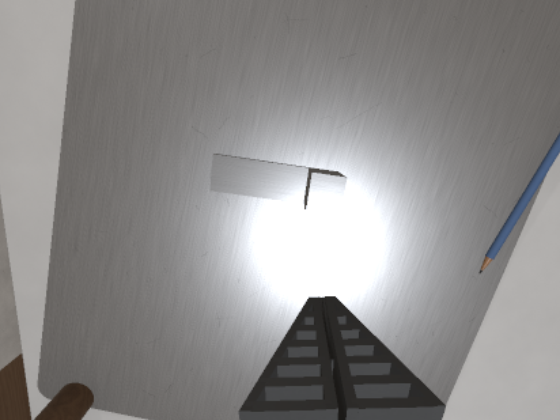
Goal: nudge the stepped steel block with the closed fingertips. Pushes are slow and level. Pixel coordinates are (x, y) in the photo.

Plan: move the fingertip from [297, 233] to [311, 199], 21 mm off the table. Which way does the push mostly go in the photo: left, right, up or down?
up

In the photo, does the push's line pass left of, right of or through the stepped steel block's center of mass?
Right of it

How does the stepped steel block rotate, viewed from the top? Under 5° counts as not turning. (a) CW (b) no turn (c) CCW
c
